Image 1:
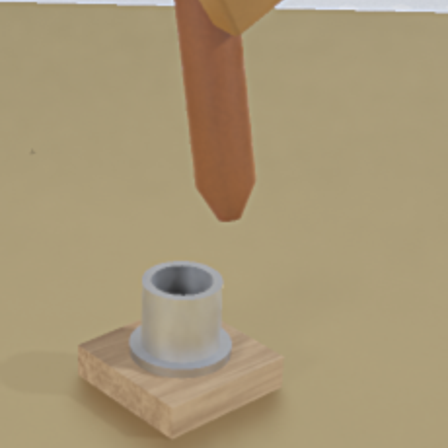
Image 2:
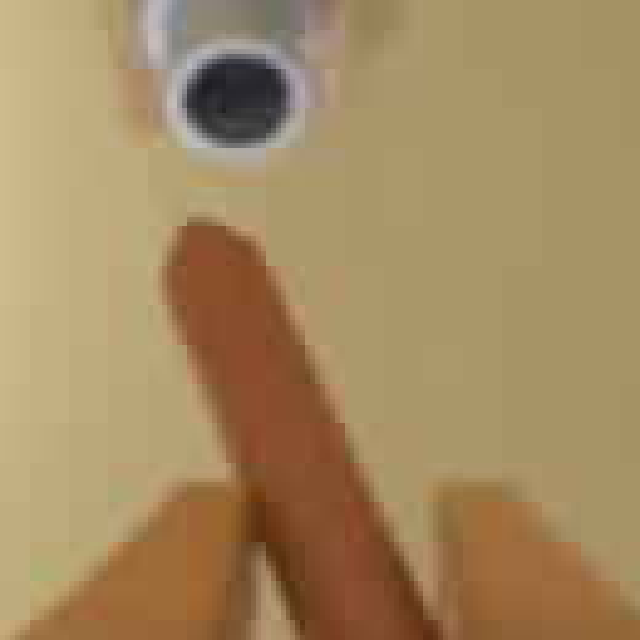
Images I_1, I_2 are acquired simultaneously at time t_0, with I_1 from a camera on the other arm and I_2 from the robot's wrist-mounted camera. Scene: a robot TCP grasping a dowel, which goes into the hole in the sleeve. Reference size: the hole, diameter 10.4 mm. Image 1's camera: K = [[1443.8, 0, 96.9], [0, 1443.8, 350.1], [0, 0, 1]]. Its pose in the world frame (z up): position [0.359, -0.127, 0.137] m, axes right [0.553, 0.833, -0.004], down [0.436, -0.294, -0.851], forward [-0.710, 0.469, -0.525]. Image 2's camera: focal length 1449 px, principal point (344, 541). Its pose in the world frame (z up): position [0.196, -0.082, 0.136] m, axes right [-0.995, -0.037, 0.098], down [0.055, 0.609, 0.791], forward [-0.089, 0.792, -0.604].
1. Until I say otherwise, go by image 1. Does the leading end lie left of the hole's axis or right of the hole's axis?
right
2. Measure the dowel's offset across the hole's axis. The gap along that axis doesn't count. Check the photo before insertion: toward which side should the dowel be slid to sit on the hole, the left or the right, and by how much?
The left, 7.3 mm
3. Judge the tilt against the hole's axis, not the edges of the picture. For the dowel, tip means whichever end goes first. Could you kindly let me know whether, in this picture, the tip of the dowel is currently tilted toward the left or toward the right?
The tip is tilted toward the right.
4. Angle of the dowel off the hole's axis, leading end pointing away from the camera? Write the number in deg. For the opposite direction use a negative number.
-11
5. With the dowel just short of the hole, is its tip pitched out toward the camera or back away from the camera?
Out toward the camera
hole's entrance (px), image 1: (182, 280)
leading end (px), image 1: (229, 218)
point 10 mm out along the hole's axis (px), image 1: (183, 226)
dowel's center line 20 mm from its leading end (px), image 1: (216, 96)
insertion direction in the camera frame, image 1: [0.00, 0.85, 0.53]
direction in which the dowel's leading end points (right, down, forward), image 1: [0.14, 0.93, 0.35]
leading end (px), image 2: (196, 234)
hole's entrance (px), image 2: (238, 101)
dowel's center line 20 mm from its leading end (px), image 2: (260, 385)
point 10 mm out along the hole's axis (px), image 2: (244, 169)
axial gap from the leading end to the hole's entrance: 11.8 mm
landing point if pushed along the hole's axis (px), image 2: (191, 153)
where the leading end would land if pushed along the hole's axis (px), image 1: (226, 282)
